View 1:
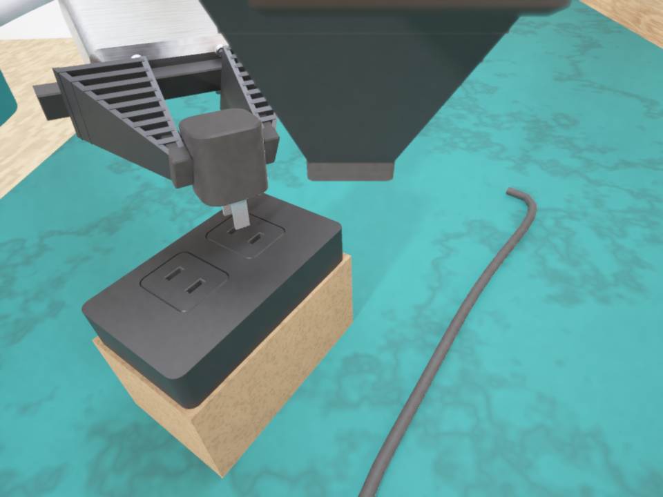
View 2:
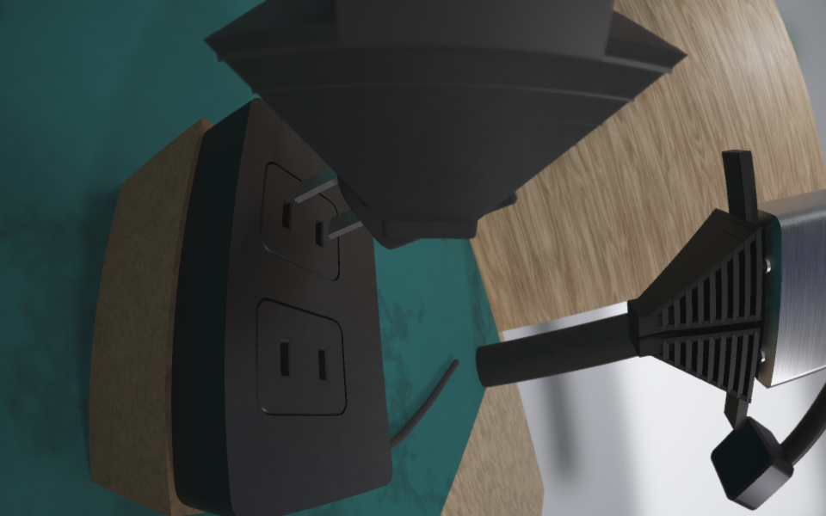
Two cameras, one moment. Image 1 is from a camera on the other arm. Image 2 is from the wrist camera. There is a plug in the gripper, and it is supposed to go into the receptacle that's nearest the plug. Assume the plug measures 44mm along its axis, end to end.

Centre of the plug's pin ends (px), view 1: [236, 220]
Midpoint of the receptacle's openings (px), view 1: [245, 233]
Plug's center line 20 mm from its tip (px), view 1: [229, 179]
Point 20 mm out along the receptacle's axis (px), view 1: [236, 195]
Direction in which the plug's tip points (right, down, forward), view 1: [0.00, 0.79, 0.61]
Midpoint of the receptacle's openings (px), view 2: [304, 223]
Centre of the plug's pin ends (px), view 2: [314, 211]
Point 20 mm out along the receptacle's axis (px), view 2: [371, 197]
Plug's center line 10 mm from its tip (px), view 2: [348, 195]
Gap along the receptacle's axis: 6.0 mm
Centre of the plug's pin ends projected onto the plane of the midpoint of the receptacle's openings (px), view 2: [295, 219]
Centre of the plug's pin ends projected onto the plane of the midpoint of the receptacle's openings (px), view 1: [239, 231]
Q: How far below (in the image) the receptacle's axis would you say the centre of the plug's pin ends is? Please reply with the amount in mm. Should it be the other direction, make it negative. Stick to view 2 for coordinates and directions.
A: -1.7
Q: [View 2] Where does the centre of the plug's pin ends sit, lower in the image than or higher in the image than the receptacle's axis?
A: Higher
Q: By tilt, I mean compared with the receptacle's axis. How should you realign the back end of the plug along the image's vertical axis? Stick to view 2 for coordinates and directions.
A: Tilt it down
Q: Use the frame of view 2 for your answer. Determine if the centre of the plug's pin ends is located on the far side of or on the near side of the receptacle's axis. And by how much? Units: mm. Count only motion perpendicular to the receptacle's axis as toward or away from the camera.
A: 3.0 mm to the near side
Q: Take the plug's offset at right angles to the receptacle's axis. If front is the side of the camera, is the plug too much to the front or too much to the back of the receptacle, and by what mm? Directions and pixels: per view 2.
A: Too much to the front, 3.0 mm.
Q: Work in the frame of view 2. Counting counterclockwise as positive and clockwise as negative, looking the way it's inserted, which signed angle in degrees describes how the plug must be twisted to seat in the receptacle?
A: 21°
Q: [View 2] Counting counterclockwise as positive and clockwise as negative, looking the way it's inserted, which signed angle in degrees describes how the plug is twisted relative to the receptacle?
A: -21°
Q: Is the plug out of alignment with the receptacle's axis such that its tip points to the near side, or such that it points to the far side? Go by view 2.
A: Near side
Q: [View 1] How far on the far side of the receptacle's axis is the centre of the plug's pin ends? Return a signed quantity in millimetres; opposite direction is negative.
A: 2.5
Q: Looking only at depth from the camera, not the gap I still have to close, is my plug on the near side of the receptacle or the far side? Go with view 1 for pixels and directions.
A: It's on the far side.
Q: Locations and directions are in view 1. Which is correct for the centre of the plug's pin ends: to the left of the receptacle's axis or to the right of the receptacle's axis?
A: Left
